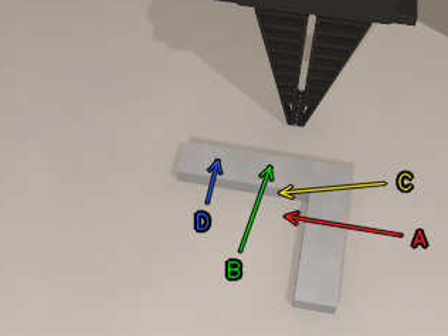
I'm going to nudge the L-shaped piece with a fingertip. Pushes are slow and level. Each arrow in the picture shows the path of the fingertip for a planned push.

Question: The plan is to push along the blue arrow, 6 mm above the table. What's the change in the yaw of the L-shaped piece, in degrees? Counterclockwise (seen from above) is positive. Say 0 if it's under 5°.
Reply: -16
